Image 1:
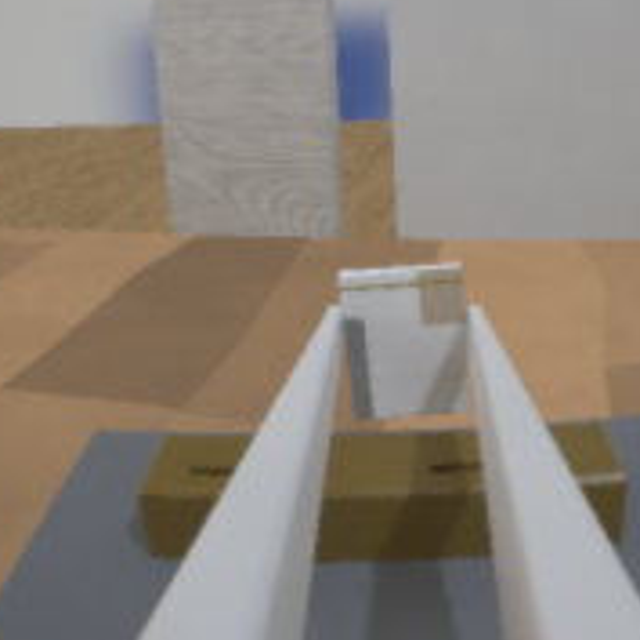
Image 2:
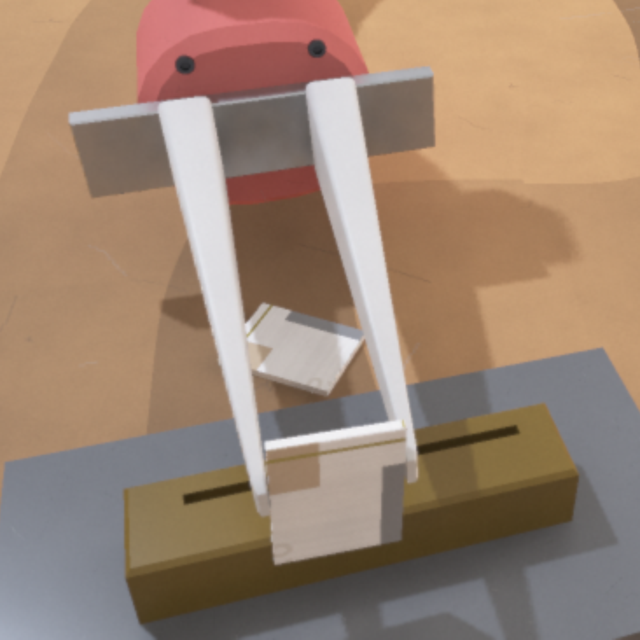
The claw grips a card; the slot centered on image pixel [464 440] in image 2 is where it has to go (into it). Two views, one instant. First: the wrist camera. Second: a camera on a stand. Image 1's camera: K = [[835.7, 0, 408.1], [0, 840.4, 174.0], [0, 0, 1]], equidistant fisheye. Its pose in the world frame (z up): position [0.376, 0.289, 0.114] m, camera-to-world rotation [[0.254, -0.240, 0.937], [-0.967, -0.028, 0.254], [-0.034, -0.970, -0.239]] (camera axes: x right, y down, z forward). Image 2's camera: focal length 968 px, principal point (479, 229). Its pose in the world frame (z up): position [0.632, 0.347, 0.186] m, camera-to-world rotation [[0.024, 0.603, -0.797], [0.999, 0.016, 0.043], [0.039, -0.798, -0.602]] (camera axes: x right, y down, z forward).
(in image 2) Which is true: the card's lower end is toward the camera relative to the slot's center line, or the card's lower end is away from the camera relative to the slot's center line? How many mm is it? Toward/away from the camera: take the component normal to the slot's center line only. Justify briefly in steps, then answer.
Image 2: leading end at (338, 548), slot at (464, 440)
Image 1: leading end at (412, 414), slot at (251, 472)
Let g be the gap along the axis, d the offset away from image 2's camera, and s the offset to the right in image 2
s ≈ -25.6 mm
In image 2 it looks -21.0 mm out along the axis: 0.65 g + 0.76 d + 0.07 s = -21.0
In image 1 it looks 7.2 mm out along the axis: 0.84 g - 0.49 d + 0.24 s = 7.2
Solving: g = 0.8 mm, d = -25.9 mm
So: toward, 25.9 mm
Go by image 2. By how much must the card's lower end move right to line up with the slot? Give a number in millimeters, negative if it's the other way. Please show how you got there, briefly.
Leading end at (338, 548), slot at (464, 440)
Gap along the axis ≈ 0.7 mm
Pushed straight in, it lands at (338, 550)
Its miss has a component of 126.9 px left
Scale that way ≈ 4.96 px/mm
Offset = 126.9 / 4.96 = 25.6 mm
So: 25.6
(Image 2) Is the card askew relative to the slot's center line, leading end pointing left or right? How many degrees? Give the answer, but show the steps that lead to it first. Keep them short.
Leading end at (338, 548)
30 mm back along its center line: (337, 442)
If it were straight, that would be at (329, 443)
The difference has a component of 7.4 px right
At about 5.88 px/mm, that's 7.4 / 5.88 = 1.3 mm
Its rear end leans asin(1.3 / 30) = 2° that way, so its leading end points left
So: left, 2 deg
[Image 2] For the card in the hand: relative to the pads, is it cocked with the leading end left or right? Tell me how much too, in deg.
left, 4 deg
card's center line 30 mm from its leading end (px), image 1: (400, 278)
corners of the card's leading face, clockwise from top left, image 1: (355, 415), (470, 407), (471, 412), (354, 420)
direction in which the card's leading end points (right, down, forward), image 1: [0.08, 0.97, 0.24]
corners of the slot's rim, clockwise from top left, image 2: (406, 447), (516, 424), (520, 433), (409, 457)
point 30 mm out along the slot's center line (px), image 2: (468, 338)
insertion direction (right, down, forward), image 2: [-0.04, 0.80, 0.60]
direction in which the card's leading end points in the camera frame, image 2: [-0.08, 0.80, 0.59]
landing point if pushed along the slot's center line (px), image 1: (412, 416)
